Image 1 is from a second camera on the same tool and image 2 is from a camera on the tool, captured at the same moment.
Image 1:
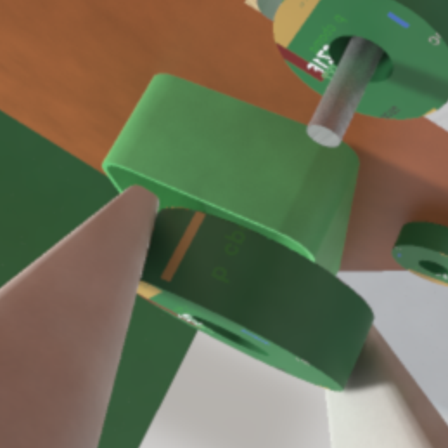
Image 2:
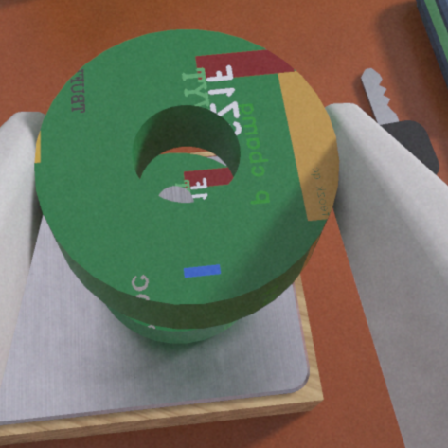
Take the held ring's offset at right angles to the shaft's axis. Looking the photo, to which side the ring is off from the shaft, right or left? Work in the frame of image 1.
Right
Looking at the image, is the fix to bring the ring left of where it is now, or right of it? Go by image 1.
The fix is to bring it left.
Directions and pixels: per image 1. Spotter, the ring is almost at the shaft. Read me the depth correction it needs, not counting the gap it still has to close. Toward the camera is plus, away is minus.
-12.9 mm
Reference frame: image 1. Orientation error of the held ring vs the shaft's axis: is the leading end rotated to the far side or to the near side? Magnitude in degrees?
1 degree to the near side
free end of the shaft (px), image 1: [323, 136]
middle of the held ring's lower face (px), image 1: [263, 268]
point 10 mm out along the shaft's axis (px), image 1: [305, 172]
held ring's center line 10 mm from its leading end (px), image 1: [240, 314]
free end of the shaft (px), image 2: [175, 203]
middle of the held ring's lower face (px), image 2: [186, 190]
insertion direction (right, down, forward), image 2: [0.02, 0.50, 0.87]
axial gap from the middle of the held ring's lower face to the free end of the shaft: 37.9 mm
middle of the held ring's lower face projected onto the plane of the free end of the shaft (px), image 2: [188, 257]
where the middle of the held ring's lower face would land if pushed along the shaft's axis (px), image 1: [339, 112]
